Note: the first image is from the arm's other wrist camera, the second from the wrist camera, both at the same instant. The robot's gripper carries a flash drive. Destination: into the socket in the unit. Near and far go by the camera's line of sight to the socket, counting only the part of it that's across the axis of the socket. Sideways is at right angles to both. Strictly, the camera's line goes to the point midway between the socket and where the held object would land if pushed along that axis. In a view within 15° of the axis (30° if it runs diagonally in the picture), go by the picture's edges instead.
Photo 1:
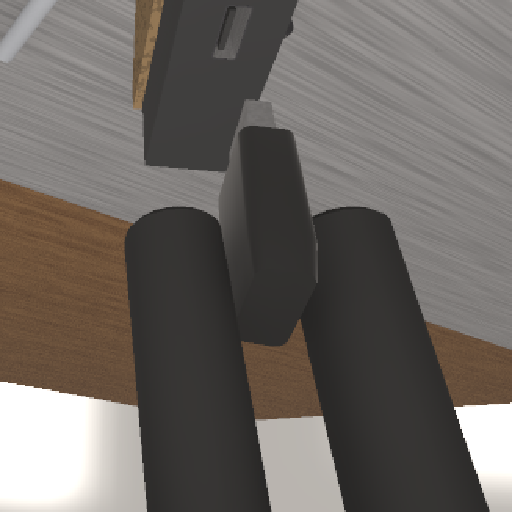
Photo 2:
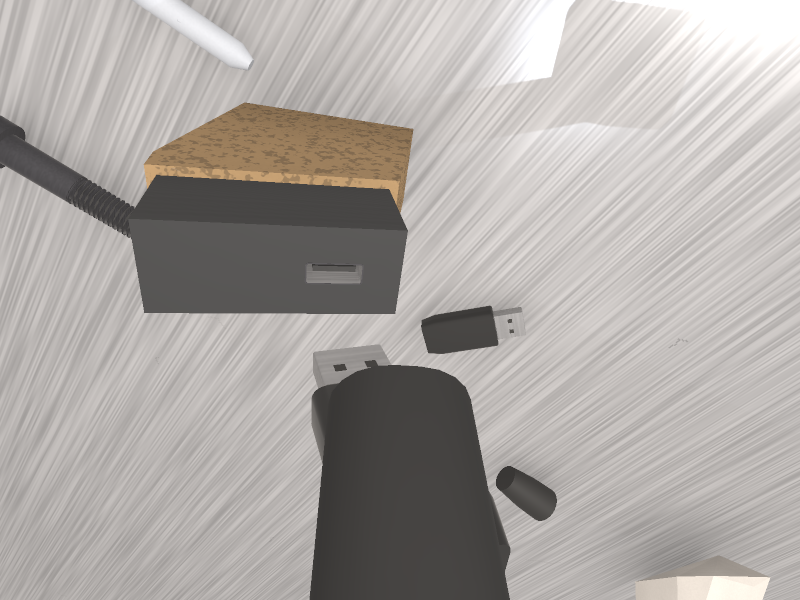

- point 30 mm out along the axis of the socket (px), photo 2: (347, 360)

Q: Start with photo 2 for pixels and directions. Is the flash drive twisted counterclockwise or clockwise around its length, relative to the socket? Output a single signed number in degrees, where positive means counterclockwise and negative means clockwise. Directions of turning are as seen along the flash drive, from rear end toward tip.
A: 1
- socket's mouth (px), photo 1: (231, 33)
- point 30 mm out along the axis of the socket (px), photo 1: (249, 132)
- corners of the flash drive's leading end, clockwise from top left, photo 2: (312, 351), (380, 343), (378, 364), (312, 372)
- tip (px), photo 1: (249, 129)
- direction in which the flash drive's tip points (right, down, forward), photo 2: [-0.33, -0.46, 0.83]
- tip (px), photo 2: (346, 357)
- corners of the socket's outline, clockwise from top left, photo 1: (228, 5), (252, 7), (234, 59), (212, 57)
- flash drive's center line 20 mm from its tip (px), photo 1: (258, 199)

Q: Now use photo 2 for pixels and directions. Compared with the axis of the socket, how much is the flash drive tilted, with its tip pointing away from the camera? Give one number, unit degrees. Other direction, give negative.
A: 4

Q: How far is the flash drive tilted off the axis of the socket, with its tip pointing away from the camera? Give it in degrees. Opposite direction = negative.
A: 4
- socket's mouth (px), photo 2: (334, 274)
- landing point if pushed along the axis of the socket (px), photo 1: (231, 33)
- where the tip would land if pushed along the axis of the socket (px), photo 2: (334, 274)
